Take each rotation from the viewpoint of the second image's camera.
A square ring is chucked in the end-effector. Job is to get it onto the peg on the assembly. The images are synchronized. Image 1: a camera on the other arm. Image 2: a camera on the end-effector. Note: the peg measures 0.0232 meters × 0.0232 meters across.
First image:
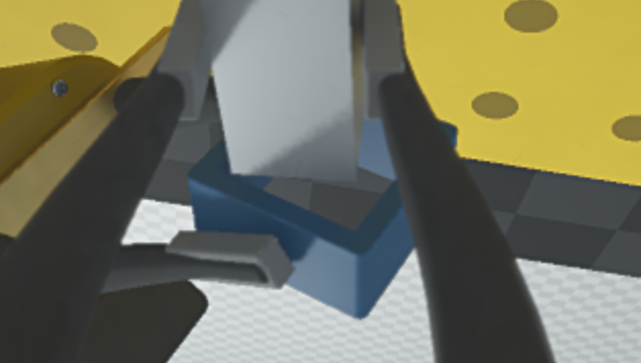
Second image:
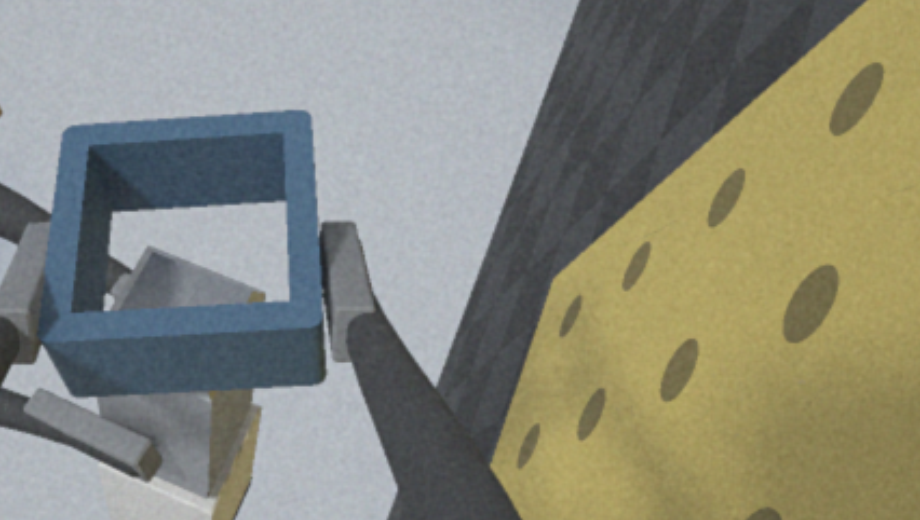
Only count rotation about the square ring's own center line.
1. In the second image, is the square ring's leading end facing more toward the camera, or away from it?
away
